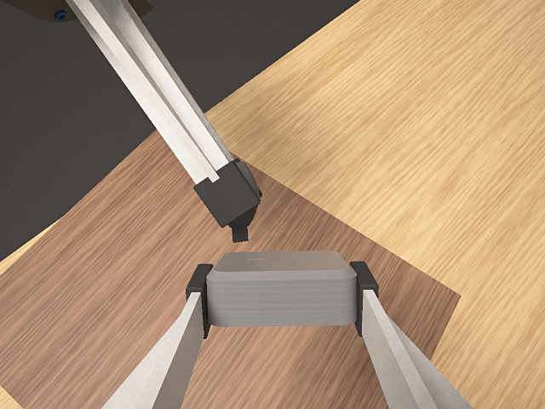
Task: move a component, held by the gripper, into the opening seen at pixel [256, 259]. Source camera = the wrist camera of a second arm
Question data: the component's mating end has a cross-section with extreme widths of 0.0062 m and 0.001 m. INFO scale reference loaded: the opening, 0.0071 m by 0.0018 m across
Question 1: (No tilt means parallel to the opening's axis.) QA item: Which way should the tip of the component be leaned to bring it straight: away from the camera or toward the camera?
The tip should be leaned 5° toward the camera.
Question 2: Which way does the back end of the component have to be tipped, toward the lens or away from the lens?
Away from the lens
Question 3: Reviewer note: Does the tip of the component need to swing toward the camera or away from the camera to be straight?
The tip needs to swing 5° toward the camera.
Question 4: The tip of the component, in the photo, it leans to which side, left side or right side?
right
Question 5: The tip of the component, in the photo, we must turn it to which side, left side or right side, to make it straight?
left
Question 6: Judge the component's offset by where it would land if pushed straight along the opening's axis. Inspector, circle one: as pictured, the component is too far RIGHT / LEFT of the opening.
Left
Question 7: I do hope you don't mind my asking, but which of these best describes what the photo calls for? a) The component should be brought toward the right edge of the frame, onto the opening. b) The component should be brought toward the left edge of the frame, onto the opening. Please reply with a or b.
a
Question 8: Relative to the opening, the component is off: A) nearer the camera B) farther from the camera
B
